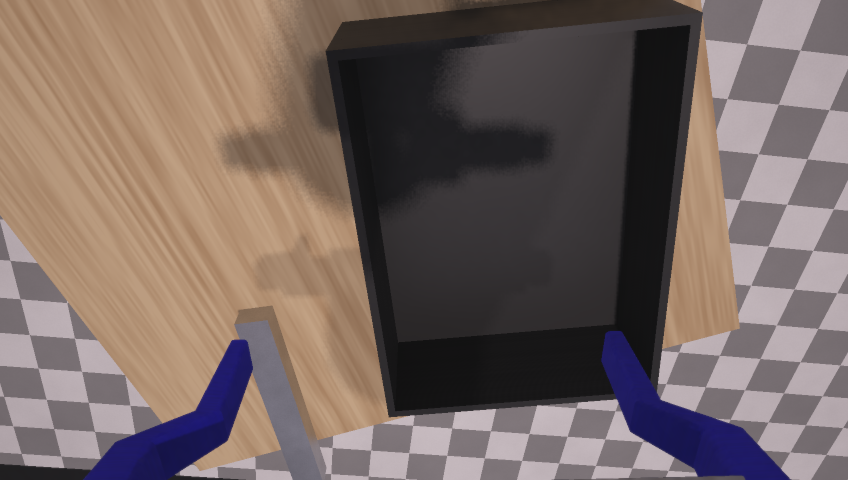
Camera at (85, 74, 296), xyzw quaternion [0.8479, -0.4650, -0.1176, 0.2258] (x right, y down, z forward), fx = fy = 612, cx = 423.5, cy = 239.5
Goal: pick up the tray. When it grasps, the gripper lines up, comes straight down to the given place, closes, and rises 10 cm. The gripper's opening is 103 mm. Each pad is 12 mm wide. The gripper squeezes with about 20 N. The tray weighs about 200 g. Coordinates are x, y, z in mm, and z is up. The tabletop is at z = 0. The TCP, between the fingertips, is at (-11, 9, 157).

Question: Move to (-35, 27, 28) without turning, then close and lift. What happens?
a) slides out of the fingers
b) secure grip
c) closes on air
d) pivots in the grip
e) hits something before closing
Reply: b

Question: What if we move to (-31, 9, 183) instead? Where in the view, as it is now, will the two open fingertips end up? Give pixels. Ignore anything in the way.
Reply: (196, 470) and (581, 461)

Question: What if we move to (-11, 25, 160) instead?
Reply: (195, 338) and (562, 330)
